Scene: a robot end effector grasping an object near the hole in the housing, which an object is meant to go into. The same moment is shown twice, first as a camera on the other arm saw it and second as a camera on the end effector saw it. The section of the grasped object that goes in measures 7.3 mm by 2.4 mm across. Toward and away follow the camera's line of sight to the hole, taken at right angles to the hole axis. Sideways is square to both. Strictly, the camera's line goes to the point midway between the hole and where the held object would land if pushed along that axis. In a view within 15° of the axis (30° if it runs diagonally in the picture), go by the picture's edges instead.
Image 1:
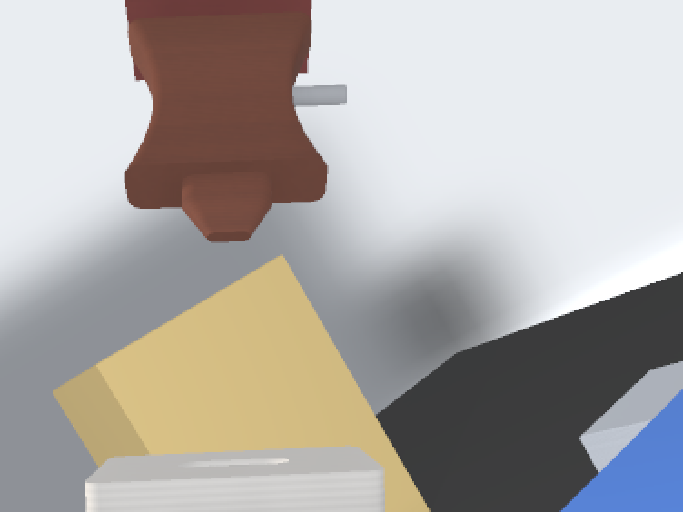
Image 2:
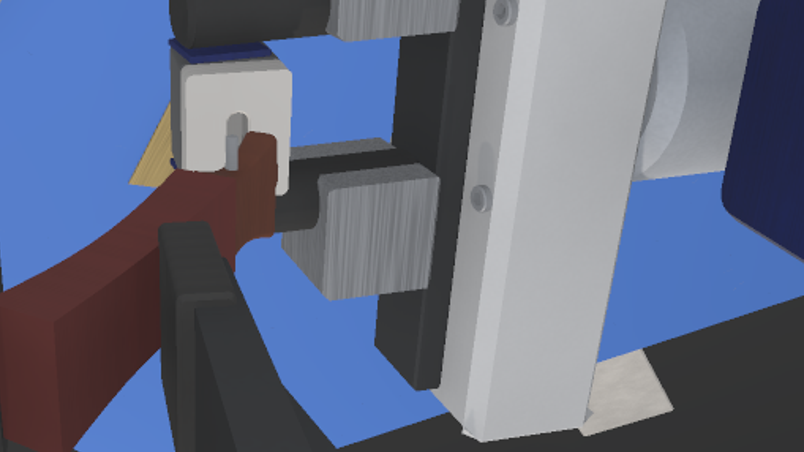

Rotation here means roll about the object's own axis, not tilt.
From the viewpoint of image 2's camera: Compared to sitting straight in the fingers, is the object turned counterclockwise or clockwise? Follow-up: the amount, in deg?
0.1° clockwise
